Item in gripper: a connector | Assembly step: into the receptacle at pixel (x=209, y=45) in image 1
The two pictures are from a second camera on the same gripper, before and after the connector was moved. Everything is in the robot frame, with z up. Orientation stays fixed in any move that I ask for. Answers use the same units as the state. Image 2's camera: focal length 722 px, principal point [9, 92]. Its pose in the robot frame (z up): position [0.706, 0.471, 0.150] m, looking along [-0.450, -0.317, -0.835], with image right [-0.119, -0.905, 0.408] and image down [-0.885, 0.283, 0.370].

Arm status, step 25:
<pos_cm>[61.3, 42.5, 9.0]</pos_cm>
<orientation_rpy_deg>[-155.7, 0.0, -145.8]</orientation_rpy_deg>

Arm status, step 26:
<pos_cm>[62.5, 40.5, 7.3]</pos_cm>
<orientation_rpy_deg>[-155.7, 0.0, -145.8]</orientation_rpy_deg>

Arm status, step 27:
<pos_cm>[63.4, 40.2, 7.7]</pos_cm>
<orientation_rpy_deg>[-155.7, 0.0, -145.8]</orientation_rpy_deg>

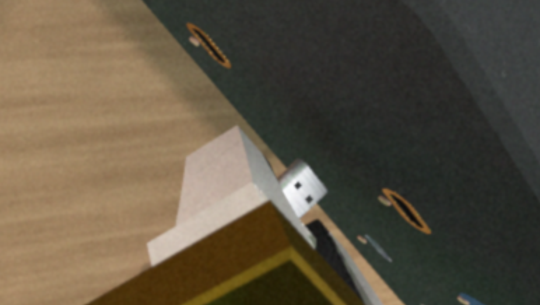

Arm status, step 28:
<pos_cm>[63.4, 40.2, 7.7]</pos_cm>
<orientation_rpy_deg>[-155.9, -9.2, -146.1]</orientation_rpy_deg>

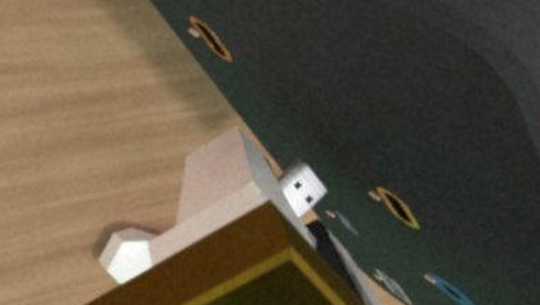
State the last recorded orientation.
[-155.9, -9.2, -146.1]
